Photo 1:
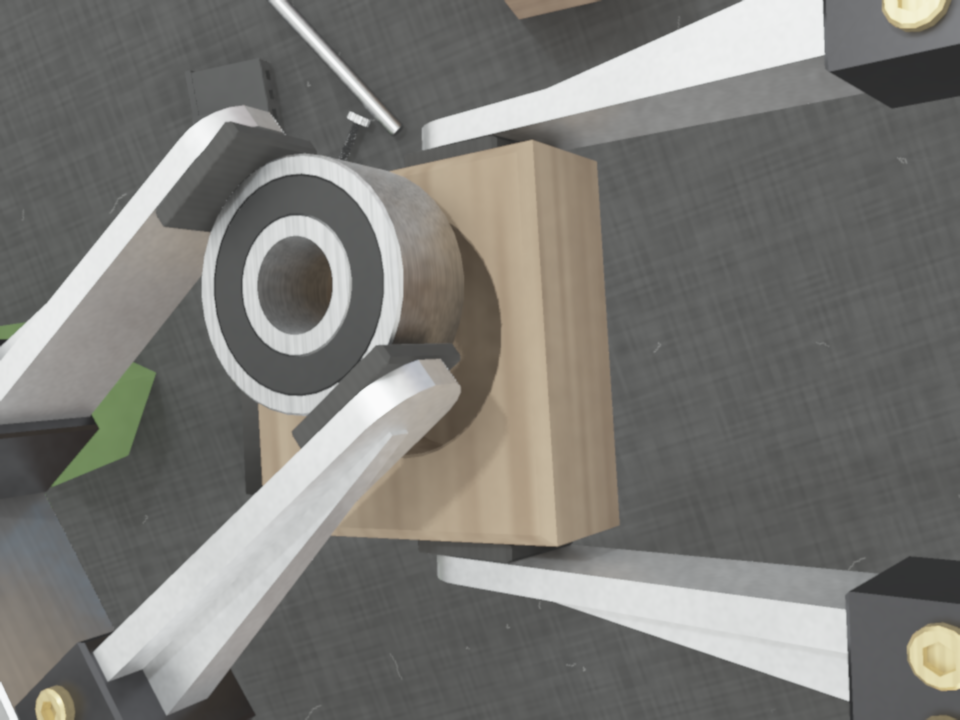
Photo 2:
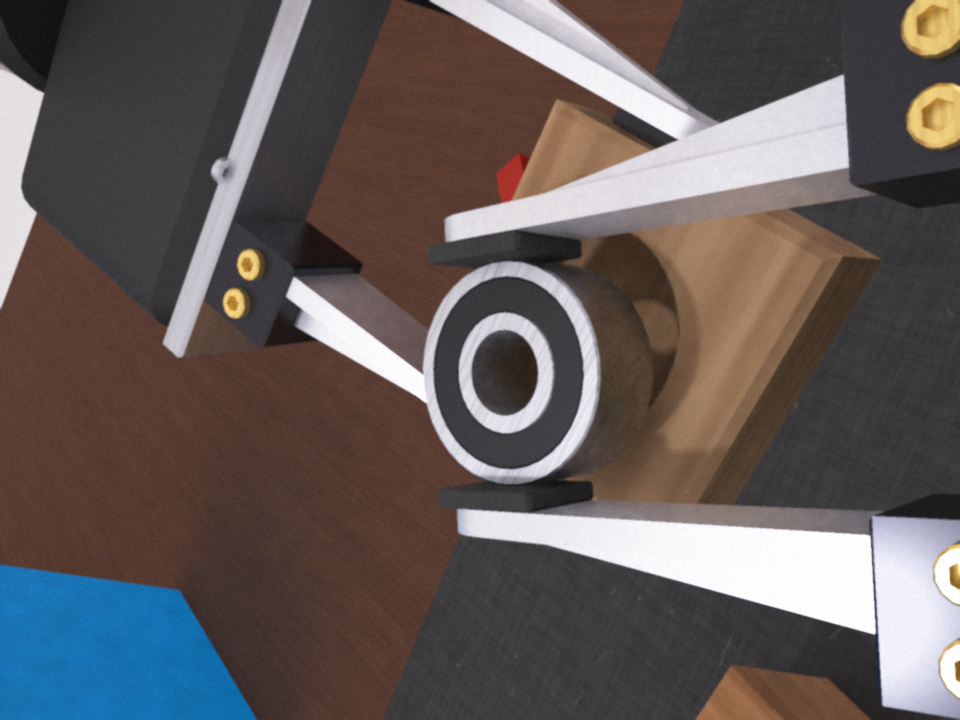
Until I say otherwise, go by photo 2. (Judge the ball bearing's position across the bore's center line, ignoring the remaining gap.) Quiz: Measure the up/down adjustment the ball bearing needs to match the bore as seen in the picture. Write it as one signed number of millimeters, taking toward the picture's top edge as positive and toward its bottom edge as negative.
+5.9 mm
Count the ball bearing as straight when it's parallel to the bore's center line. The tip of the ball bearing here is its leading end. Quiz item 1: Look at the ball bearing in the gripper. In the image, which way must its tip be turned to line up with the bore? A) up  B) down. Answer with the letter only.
A
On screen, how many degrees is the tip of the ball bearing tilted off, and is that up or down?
3°, down
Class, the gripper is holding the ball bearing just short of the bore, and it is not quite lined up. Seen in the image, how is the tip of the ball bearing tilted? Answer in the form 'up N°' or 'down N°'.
down 3°
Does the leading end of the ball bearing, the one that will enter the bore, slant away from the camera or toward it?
toward
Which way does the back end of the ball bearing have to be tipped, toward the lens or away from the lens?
Toward the lens
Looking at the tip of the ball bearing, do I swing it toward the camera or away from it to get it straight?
Away
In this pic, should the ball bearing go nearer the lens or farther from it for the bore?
Nearer
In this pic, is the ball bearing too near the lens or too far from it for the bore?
Too far
